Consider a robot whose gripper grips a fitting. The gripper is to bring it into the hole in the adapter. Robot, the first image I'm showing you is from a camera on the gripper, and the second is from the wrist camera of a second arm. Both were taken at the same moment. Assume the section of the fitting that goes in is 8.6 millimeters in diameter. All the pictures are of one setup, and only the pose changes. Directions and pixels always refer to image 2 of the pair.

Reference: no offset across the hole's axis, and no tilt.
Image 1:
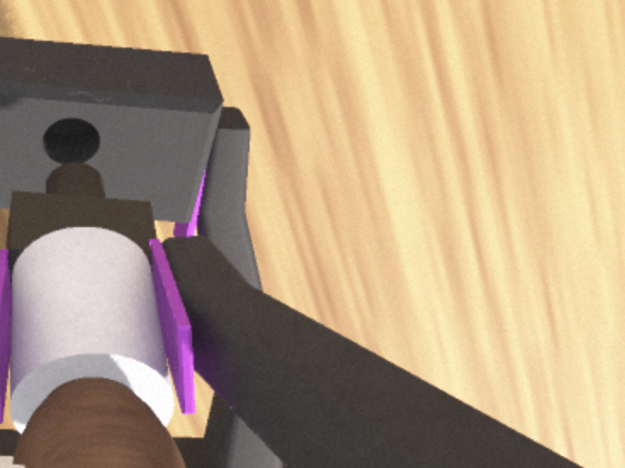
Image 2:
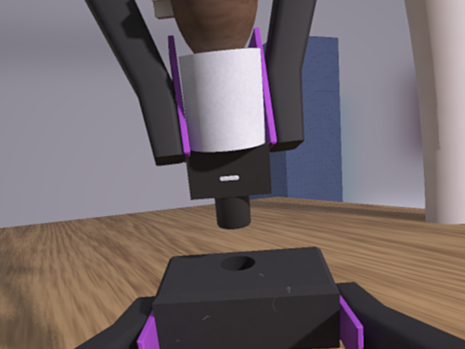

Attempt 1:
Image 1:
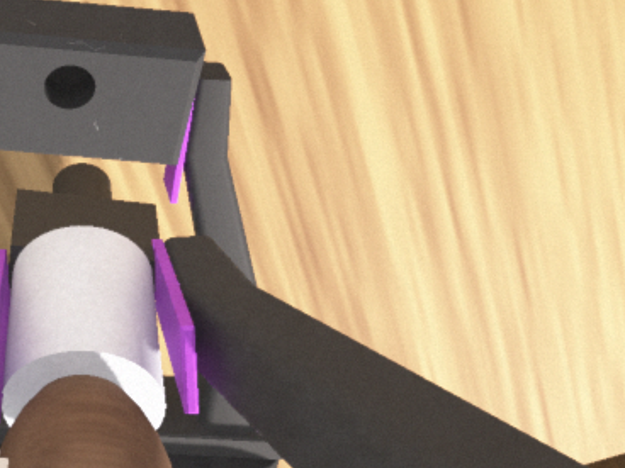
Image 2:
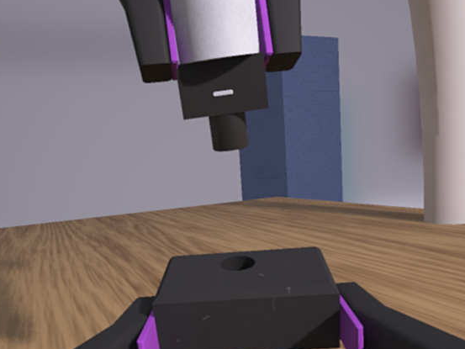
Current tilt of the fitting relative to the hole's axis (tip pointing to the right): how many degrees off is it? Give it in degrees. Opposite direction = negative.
+2

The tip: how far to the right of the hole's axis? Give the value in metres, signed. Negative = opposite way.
+0.0008

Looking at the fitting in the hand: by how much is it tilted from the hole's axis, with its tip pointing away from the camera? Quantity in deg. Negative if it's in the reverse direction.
0

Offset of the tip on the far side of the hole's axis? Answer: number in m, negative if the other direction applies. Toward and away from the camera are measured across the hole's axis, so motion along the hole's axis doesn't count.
+0.0013

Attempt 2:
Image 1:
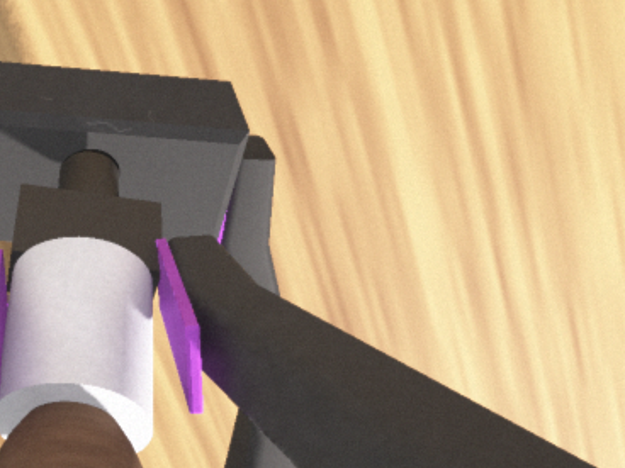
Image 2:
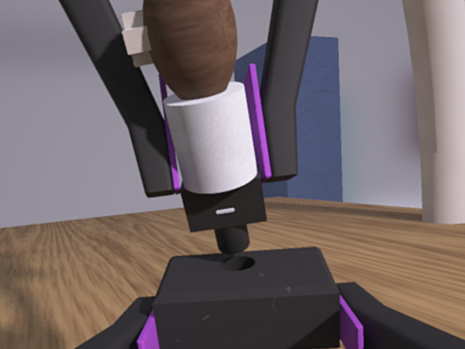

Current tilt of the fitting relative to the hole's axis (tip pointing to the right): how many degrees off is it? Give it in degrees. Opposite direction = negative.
+5

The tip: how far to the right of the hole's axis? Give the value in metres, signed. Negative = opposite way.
-0.0005

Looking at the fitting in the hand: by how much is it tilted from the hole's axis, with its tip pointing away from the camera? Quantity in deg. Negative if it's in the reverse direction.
+10

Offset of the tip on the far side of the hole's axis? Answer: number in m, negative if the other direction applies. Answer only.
+0.0030

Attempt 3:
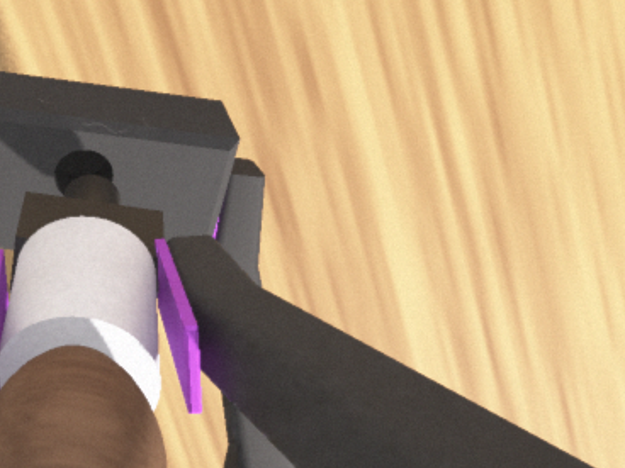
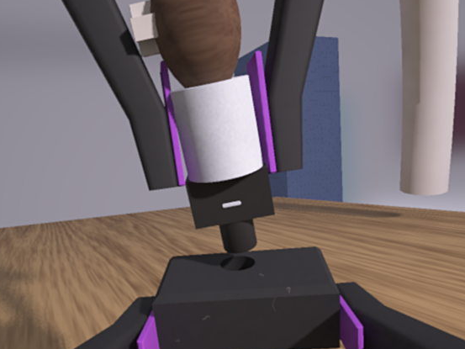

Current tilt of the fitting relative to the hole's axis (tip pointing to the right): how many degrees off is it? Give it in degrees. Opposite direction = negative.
+6

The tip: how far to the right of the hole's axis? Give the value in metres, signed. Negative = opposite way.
+0.0011

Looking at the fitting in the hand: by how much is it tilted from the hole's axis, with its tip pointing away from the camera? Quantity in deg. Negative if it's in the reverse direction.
+1

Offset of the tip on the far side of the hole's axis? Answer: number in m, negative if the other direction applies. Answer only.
-0.0010

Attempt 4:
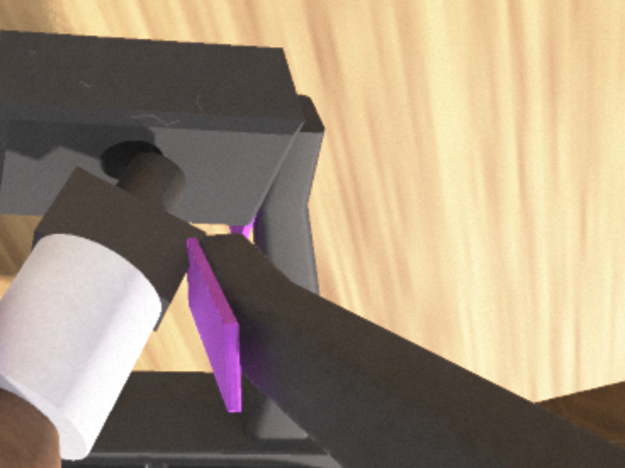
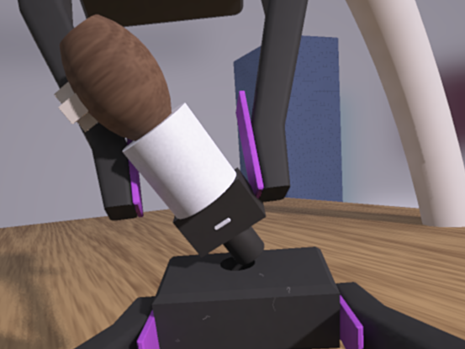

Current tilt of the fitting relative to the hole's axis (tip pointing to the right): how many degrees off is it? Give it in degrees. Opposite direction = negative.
+30

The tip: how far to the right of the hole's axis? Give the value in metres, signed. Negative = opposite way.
+0.0037

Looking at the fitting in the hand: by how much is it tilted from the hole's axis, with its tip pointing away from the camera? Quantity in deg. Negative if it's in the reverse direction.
+5

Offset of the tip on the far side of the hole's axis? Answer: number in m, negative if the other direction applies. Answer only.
+0.0003

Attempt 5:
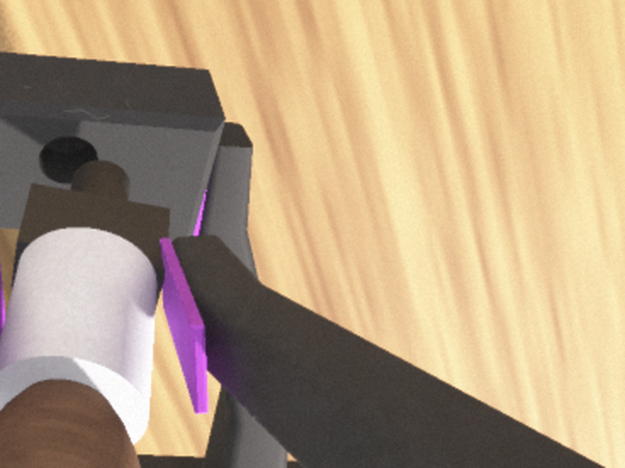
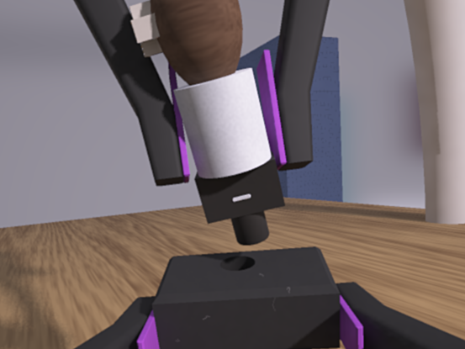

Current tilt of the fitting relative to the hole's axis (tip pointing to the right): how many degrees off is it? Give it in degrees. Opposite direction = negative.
+9

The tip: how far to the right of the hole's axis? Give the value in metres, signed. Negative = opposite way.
+0.0045

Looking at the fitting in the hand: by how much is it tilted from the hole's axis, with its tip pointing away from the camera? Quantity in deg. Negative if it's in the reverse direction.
+3

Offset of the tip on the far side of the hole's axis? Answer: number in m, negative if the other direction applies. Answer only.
+0.0010
